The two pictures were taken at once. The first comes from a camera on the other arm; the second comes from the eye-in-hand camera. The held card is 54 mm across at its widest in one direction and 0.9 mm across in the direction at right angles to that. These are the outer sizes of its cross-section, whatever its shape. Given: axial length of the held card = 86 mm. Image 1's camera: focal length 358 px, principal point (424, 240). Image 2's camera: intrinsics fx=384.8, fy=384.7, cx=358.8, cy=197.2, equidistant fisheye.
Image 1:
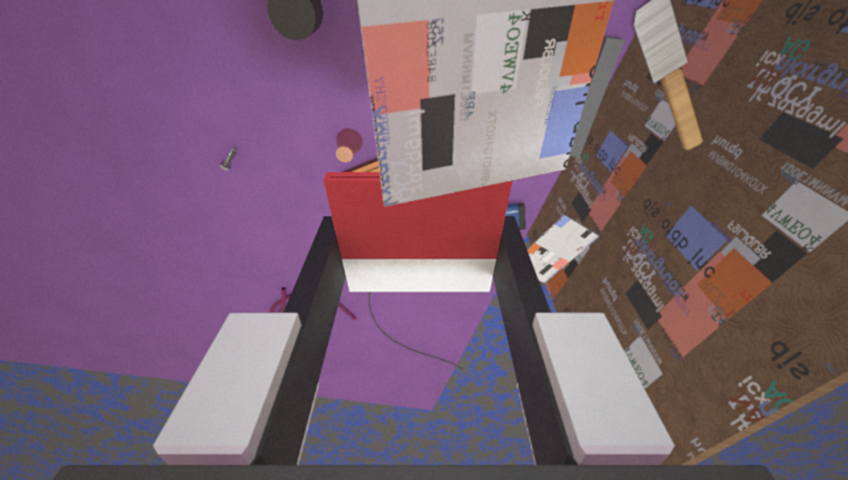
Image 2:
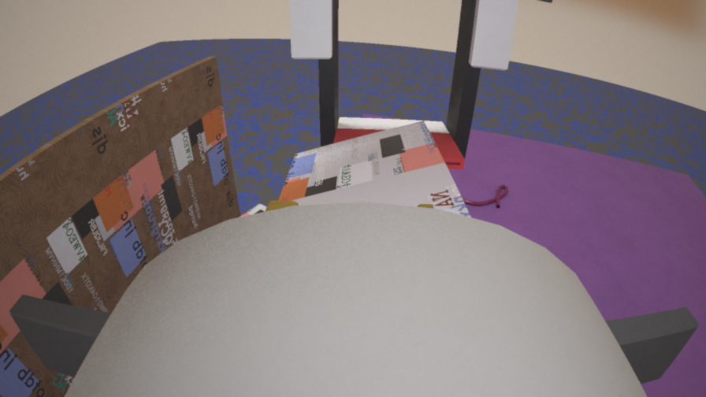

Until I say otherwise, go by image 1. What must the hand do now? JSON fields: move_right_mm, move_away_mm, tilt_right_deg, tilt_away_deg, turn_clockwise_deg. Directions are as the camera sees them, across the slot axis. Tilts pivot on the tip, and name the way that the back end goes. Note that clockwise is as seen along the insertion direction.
{"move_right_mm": -18.0, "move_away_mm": 10.3, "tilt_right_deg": 1, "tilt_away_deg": -1, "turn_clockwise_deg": 17}

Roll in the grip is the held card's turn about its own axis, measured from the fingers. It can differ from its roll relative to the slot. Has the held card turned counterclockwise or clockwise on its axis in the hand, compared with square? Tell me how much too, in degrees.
17.1° counterclockwise
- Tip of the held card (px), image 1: (479, 186)
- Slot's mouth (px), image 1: (418, 176)
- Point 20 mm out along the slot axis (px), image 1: (417, 114)
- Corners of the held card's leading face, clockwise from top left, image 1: (388, 203), (559, 168), (560, 170), (389, 206)
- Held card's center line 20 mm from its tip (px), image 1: (485, 117)
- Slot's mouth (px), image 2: (398, 161)
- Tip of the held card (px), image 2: (358, 137)
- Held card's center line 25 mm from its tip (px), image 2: (358, 162)
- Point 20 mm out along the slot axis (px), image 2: (402, 181)
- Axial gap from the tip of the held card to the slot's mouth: 4.7 mm
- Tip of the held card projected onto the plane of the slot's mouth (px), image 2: (359, 134)
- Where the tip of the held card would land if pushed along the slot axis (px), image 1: (477, 199)
